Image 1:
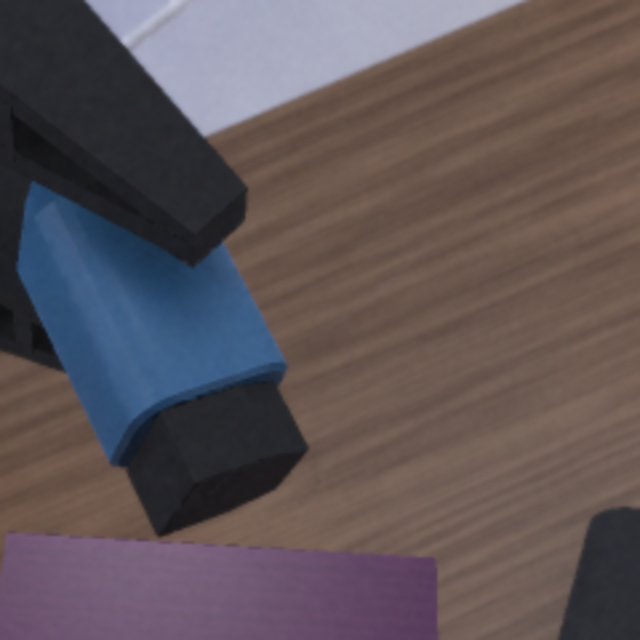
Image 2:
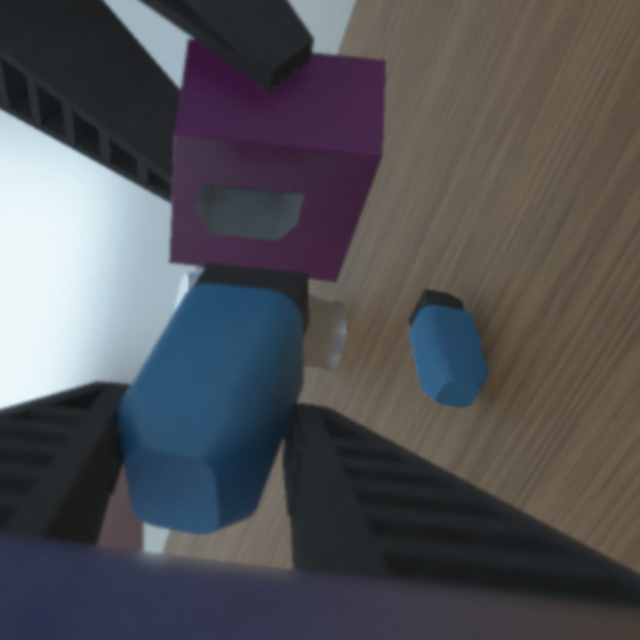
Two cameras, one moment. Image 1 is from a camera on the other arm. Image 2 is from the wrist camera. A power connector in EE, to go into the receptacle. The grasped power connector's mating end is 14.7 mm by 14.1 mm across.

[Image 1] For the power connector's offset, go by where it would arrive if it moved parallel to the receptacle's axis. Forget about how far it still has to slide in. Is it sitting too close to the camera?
No
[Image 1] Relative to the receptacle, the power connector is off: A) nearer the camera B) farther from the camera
B
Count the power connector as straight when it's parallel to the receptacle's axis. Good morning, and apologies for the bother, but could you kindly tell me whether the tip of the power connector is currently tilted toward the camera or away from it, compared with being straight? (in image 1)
Away
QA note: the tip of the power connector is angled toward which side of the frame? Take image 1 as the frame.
Right
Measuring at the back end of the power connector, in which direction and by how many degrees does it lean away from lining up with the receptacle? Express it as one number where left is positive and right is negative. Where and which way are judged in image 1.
+29°
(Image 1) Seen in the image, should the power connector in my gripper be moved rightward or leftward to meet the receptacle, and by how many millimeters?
Leftward, 1.4 mm
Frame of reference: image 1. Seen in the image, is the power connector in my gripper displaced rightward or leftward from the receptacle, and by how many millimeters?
Rightward, 1.4 mm
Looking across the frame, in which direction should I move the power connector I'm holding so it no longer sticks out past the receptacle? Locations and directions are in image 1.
To the left.
